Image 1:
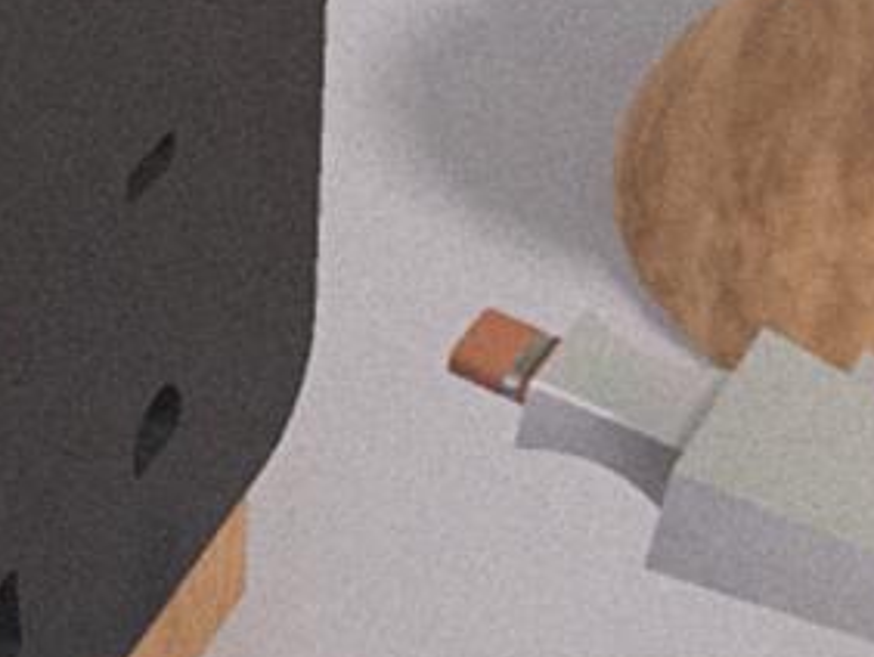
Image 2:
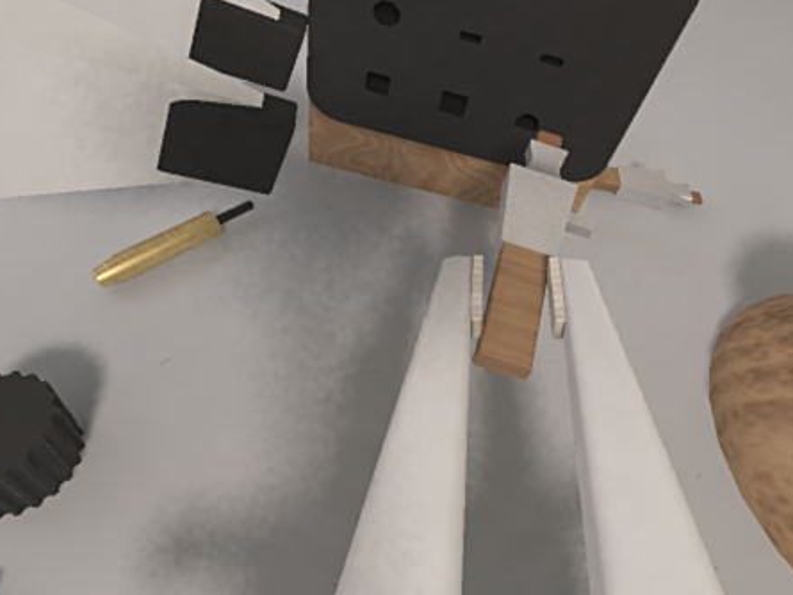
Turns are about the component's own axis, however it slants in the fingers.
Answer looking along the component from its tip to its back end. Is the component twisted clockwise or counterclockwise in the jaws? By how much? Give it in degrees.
12 deg counterclockwise

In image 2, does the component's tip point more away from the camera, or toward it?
Away

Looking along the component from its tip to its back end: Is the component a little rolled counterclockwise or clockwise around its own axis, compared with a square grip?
Counterclockwise

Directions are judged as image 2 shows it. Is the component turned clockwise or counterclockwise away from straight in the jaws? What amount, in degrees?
12 deg clockwise
